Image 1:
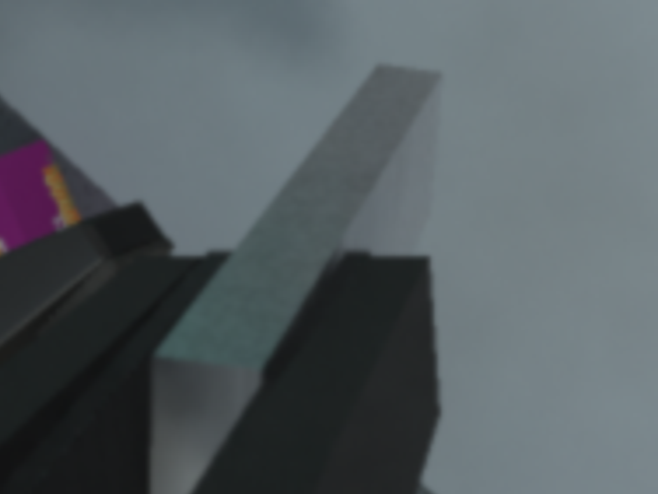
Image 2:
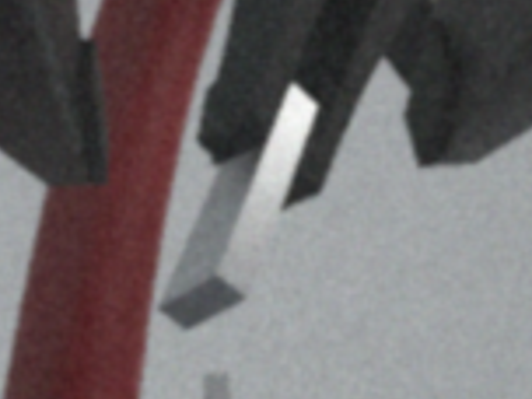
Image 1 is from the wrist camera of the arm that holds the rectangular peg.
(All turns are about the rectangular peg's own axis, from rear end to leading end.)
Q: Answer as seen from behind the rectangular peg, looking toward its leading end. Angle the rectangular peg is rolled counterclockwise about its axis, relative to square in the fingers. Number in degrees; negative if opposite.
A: -9

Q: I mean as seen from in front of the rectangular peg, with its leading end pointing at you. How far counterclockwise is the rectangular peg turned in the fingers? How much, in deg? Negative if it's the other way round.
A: +9

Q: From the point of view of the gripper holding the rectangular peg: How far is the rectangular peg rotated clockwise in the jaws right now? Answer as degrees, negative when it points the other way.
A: +9

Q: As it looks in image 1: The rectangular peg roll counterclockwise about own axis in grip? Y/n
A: No
